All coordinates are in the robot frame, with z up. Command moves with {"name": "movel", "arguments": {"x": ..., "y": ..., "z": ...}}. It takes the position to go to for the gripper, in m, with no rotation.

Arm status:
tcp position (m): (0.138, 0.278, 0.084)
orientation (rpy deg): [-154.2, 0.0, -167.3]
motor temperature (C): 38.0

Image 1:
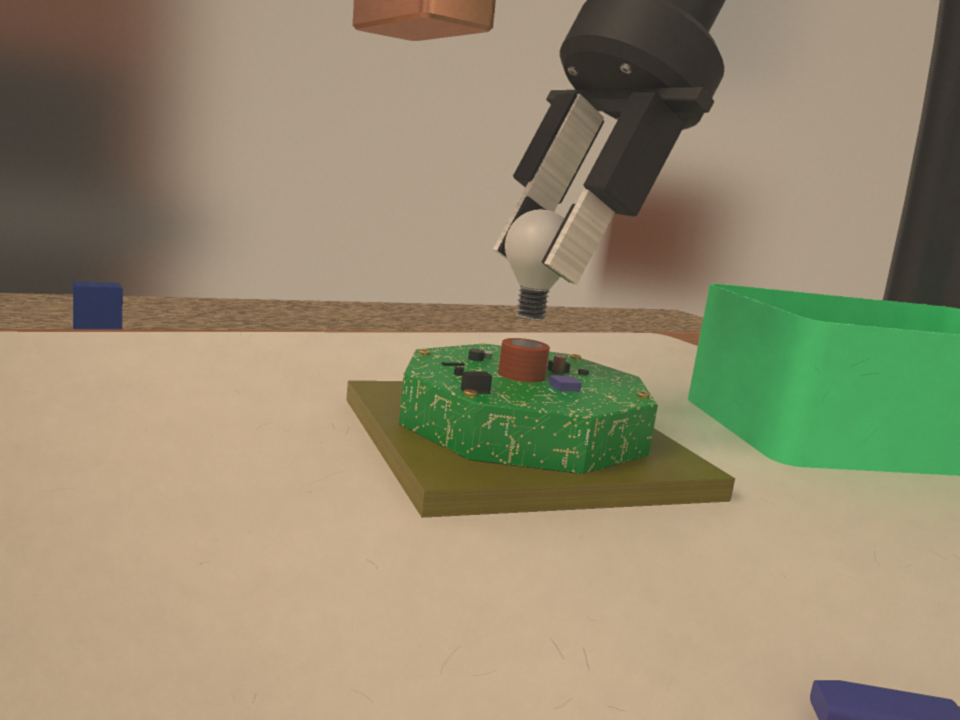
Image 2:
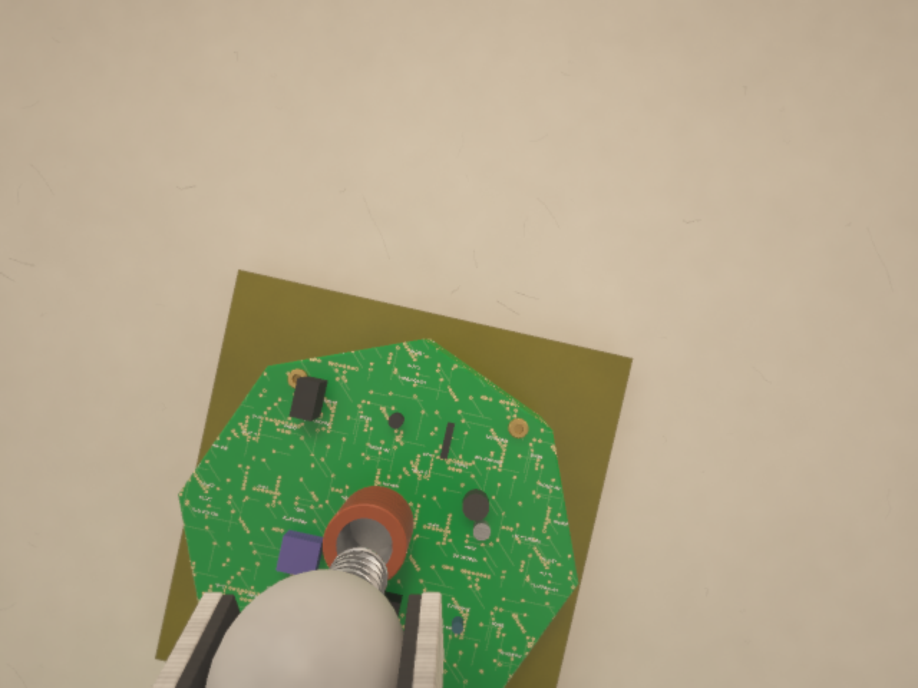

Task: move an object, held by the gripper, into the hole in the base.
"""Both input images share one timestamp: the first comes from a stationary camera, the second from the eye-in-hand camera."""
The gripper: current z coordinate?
0.084
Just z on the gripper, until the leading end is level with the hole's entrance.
{"name": "movel", "arguments": {"x": 0.138, "y": 0.278, "z": 0.072}}
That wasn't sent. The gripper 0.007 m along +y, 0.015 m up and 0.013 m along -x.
{"name": "movel", "arguments": {"x": 0.125, "y": 0.285, "z": 0.099}}
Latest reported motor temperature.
38.0 C
